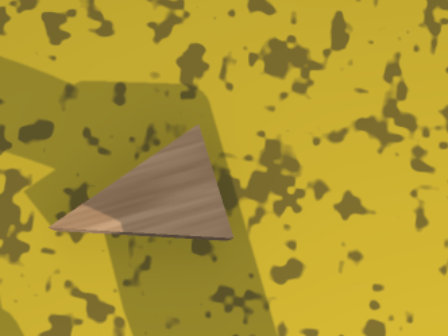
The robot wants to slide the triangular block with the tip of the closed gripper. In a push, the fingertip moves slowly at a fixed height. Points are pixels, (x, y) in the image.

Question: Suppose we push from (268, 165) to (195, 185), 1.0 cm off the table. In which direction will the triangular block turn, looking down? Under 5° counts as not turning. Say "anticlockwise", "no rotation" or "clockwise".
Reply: no rotation
